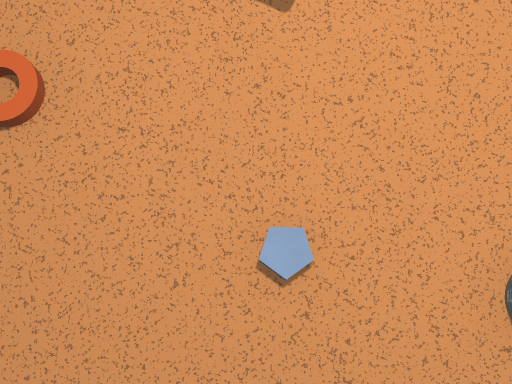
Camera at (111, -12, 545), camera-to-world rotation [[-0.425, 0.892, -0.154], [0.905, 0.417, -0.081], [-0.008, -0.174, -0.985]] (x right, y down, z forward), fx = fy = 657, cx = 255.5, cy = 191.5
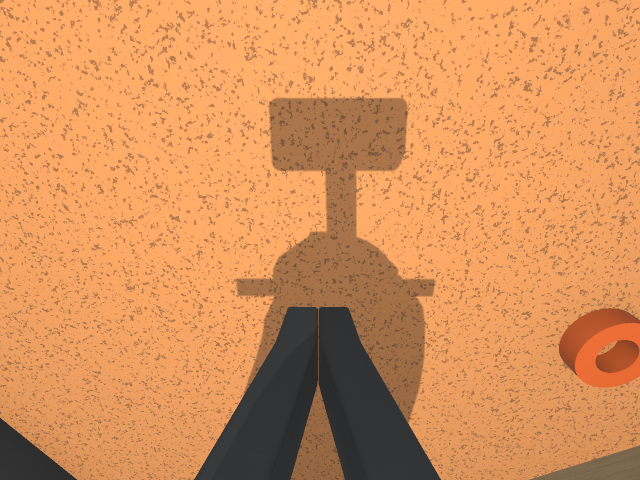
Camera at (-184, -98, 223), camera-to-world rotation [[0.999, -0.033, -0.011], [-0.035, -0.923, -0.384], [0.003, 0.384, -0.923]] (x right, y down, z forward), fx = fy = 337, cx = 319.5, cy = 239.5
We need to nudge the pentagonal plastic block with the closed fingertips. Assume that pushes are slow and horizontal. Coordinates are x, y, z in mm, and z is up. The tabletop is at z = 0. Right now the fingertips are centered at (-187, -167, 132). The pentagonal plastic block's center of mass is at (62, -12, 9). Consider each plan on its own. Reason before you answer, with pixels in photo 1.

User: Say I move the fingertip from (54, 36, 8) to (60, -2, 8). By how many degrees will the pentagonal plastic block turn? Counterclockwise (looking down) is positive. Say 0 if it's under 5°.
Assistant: Center of mass: (286, 251)
Path: (343, 267) to (298, 255)
The line of the push goes through the center of mass.
That leaves almost no lever to turn it.
Answer: 0

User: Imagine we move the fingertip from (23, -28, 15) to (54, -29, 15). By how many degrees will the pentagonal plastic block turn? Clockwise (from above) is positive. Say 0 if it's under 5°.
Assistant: Center of mass: (286, 251)
Path: (288, 199) to (271, 234)
Looking along the push, its line passes 16 mm right of the center of mass.
Pushing on the right turns it counterclockwise.
Answer: -30

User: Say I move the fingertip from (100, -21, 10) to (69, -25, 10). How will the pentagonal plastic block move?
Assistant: Center of mass: (286, 251)
Path: (256, 289) to (267, 253)
Looking along the push, its line passes 14 mm left of the center of mass.
Pushing on the left turns it clockwise.
Answer: It slides, and turns clockwise by about 20° (seen from above).

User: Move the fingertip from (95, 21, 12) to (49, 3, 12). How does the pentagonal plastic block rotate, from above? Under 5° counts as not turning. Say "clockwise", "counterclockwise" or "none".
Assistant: Center of mass: (286, 251)
Path: (307, 306) to (310, 245)
Looking along the push, its line passes 19 mm right of the center of mass.
Pushing on the right turns it counterclockwise.
Answer: counterclockwise

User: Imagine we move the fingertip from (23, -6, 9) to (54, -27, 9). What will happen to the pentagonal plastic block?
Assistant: Center of mass: (286, 251)
Path: (312, 212) to (273, 234)
Looking along the push, its line passes 17 mm right of the center of mass.
Pushing on the right turns it counterclockwise.
Answer: It slides, and turns counterclockwise by about 45° (seen from above).
